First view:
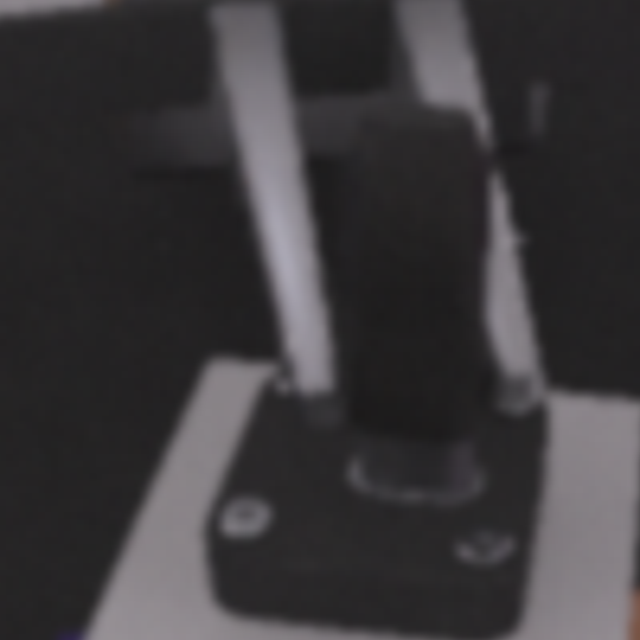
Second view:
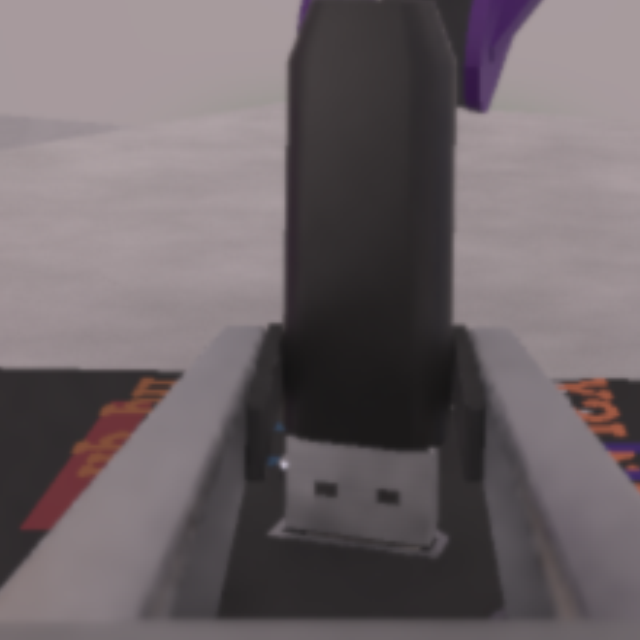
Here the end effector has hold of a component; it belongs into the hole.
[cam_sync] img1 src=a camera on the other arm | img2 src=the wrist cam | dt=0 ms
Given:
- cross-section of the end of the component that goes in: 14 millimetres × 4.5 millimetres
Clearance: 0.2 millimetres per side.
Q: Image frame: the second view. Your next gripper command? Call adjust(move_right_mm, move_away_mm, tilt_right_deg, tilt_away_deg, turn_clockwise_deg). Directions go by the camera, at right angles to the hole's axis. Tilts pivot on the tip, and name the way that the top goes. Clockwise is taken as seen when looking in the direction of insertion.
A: adjust(-0.1, 0.0, 0, 0, 0)
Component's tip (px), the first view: [414, 479]
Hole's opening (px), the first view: [415, 480]
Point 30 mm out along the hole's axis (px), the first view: [417, 275]
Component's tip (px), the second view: [363, 529]
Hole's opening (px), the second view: [362, 531]
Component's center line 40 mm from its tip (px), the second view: [371, 104]
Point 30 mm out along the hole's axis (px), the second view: [368, 212]
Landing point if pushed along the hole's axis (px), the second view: [363, 531]
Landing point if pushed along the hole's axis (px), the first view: [414, 480]
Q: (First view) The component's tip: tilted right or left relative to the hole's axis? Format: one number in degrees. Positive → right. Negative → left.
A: 0
